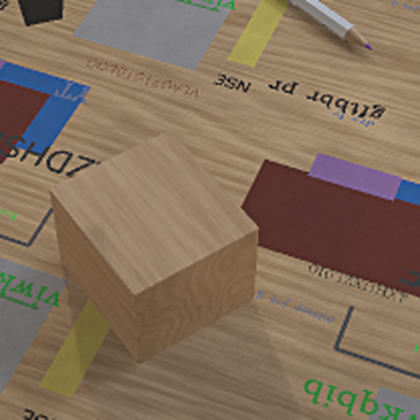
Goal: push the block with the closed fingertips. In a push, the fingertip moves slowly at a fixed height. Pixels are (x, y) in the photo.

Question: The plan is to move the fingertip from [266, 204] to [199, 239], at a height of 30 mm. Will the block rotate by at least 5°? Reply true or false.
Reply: true
